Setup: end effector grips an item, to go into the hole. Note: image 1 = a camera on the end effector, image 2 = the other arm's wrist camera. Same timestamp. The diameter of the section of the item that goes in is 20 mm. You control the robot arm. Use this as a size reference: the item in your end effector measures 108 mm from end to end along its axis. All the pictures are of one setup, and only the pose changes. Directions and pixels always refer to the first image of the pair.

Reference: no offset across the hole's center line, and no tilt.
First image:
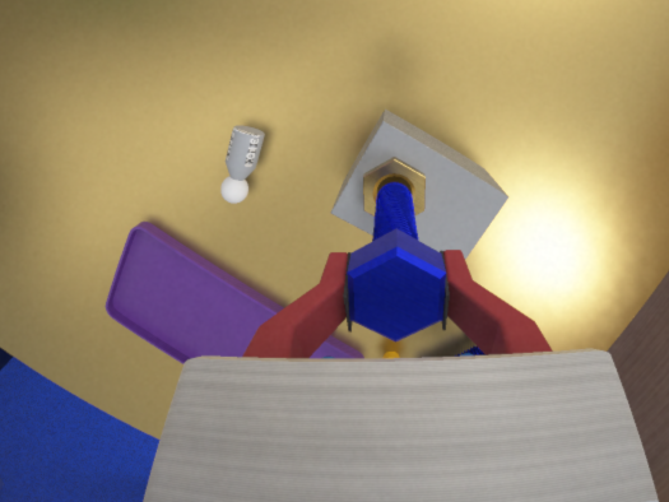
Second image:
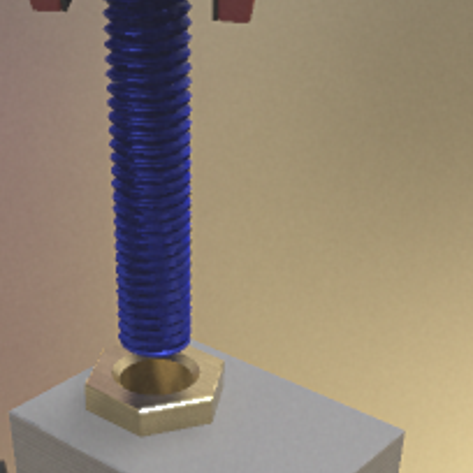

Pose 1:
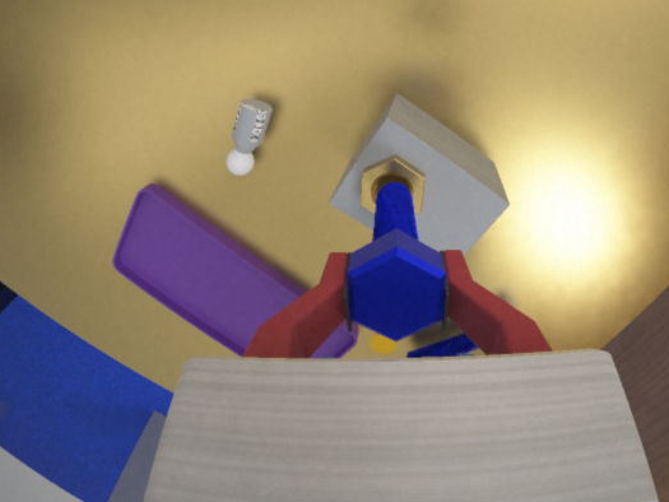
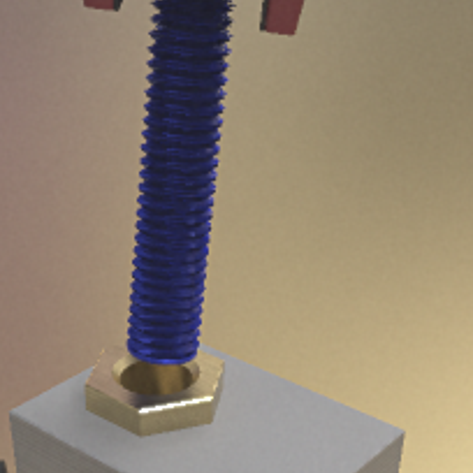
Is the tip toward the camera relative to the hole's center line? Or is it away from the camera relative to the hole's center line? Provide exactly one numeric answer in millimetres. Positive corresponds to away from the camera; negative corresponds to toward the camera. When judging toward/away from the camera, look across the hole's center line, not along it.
0.4

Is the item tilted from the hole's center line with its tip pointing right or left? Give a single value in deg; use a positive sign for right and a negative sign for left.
-3.4

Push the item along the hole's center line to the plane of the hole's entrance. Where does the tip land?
(395,194)

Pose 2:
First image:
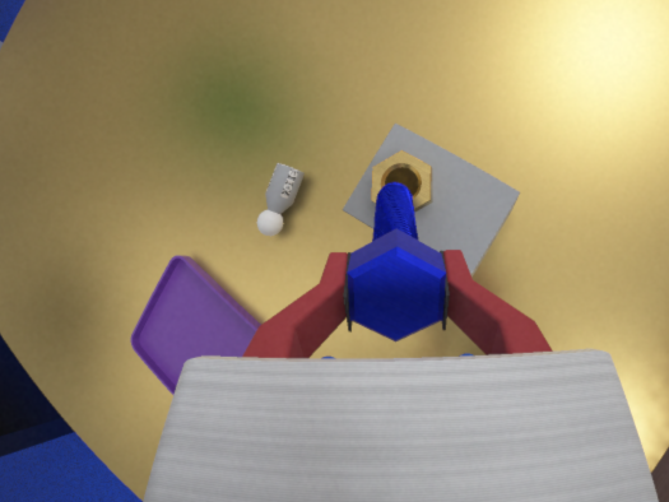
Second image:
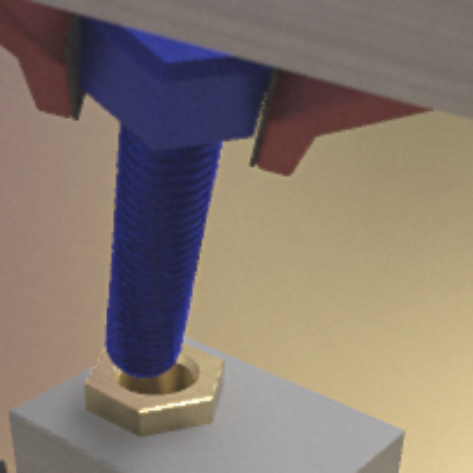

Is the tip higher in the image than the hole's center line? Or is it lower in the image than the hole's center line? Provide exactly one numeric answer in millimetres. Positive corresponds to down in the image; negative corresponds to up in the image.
12.0

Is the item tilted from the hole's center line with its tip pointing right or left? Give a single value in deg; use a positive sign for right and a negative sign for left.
-10.7

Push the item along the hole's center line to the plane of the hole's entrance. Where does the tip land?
(399,203)

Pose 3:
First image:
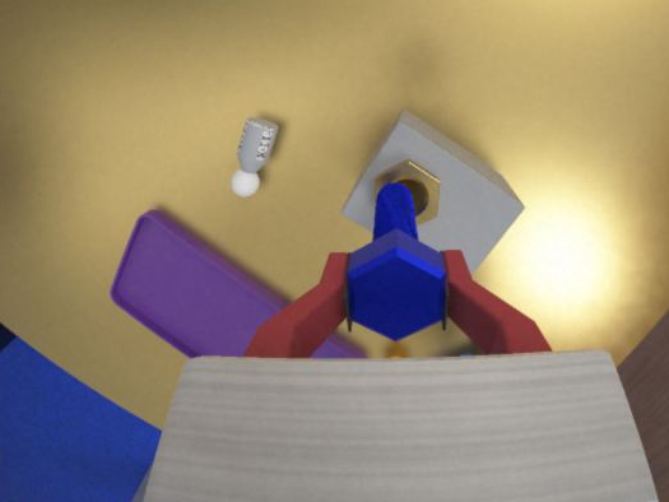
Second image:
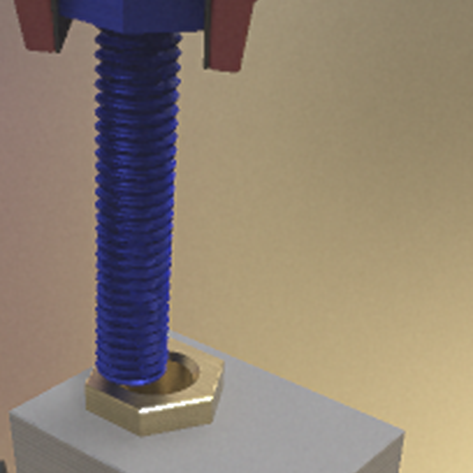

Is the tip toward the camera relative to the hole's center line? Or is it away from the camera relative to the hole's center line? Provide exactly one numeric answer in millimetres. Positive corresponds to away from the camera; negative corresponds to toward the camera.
1.4

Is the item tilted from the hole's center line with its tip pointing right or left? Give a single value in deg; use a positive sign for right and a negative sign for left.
-3.1

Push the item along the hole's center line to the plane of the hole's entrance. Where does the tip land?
(394,198)

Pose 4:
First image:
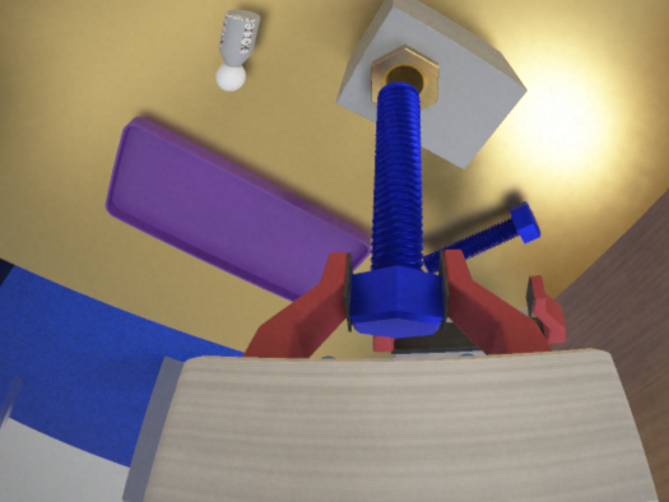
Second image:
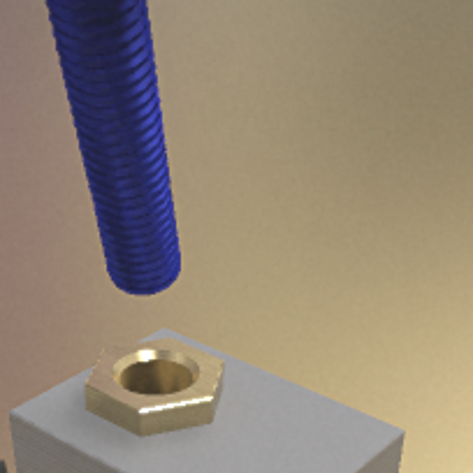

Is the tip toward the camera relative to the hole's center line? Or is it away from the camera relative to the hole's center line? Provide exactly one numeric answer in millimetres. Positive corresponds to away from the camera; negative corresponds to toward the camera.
-5.3

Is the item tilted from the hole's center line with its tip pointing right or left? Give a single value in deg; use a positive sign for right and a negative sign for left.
1.6

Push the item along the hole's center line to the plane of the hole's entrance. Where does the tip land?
(398,75)

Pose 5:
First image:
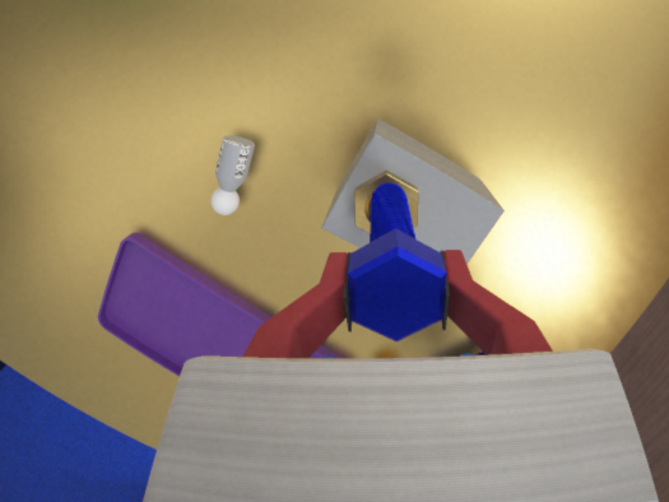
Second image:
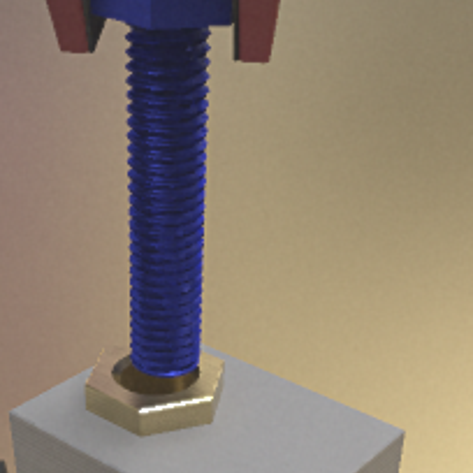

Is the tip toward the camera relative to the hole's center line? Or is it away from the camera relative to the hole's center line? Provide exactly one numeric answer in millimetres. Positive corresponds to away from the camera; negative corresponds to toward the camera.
-5.7

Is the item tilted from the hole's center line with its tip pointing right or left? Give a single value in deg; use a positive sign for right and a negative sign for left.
-1.3

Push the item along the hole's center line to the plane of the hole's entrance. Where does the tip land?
(389,199)
